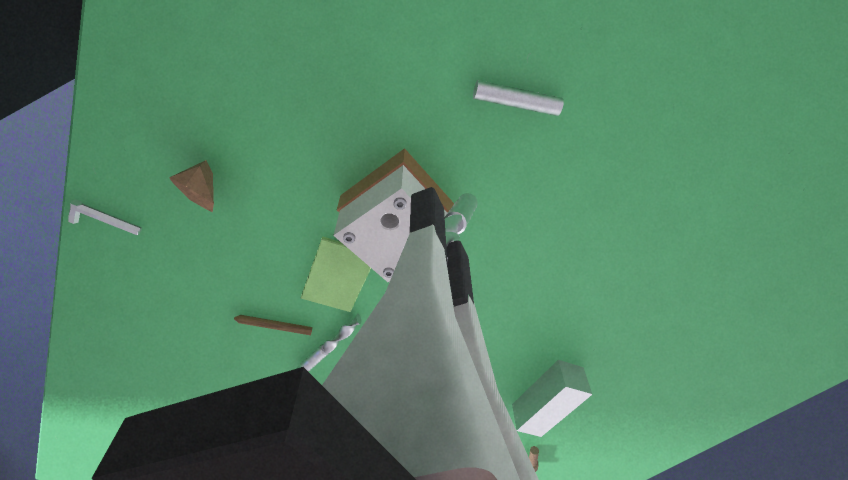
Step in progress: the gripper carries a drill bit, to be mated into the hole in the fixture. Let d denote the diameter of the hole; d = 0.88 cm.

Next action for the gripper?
Swing the drill bit's back end 13 degrees to the right and 21 degrees further from the camera, pivoting on its leading end. Move the drill bit 35.5 mm to the left and 18.5 mm further from the camera. Then push it straight in.
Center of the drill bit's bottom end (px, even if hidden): (467, 202)
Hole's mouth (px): (389, 221)
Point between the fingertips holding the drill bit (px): (441, 228)
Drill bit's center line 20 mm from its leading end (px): (460, 213)
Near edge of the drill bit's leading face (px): (468, 194)
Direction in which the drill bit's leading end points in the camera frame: [0.23, -0.30, 0.93]
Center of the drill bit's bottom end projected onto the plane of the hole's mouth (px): (465, 188)
